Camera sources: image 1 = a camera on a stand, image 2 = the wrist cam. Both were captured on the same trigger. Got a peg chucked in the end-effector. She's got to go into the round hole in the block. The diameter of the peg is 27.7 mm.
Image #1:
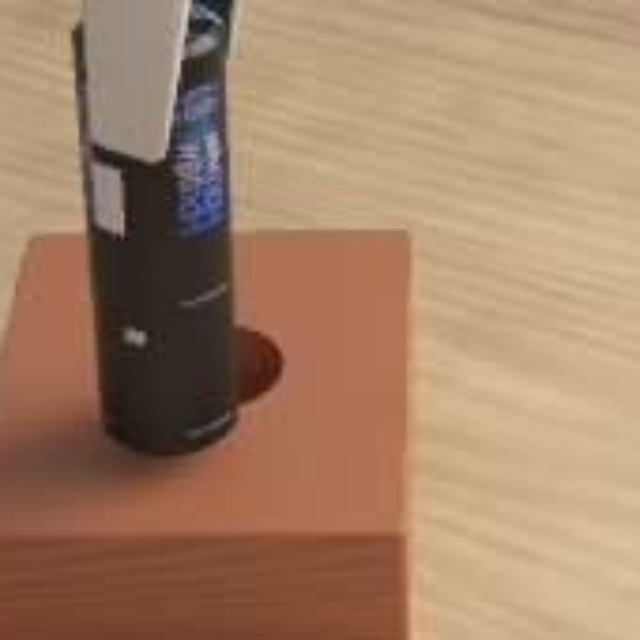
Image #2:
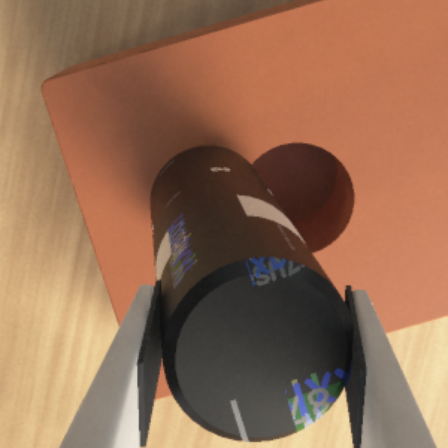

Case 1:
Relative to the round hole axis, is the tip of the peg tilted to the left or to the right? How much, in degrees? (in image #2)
5° left
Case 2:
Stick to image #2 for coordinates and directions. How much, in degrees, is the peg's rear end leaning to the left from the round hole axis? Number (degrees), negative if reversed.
-5
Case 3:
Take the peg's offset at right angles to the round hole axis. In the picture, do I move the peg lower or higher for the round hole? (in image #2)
Move it lower in the picture.
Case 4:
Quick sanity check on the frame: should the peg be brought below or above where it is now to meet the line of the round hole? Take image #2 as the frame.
Below
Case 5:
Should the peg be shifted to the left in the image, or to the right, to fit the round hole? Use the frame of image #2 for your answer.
It should be shifted to the right.
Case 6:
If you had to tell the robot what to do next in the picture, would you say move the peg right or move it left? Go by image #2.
I'd say move it right.
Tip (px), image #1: [170, 421]
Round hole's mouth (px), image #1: [214, 366]
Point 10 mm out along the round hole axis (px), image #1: [211, 327]
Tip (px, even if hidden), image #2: [207, 199]
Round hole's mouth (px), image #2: [296, 199]
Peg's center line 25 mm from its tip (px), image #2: [217, 229]
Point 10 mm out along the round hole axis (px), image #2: [301, 210]
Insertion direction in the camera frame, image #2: [-0.04, -0.16, 0.99]
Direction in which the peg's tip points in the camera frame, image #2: [-0.13, -0.15, 0.98]
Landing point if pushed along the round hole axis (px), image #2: [207, 197]
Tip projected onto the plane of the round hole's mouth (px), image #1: [171, 431]
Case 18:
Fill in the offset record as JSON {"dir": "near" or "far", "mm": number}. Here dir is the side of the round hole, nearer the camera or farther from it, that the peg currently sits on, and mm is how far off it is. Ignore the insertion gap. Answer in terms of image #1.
{"dir": "near", "mm": 20}
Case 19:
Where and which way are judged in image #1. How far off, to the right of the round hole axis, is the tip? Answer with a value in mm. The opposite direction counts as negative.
-10
